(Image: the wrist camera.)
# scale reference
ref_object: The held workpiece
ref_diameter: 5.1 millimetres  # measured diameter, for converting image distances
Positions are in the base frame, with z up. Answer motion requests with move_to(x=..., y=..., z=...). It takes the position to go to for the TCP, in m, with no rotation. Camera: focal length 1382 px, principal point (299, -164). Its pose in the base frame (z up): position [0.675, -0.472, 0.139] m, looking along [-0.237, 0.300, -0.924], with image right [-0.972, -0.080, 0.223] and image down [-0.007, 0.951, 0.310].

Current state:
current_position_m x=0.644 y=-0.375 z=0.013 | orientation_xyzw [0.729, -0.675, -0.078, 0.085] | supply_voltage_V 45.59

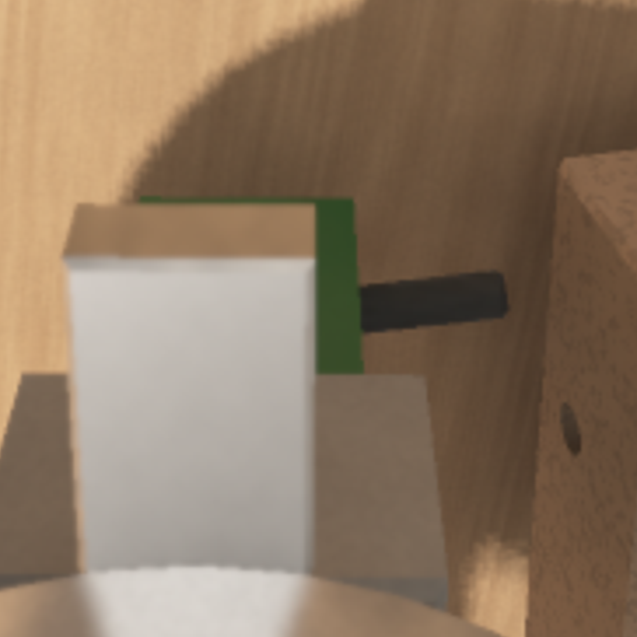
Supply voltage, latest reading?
45.59 V
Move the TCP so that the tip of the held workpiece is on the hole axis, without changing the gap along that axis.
move_to(x=0.643, y=-0.357, z=0.015)
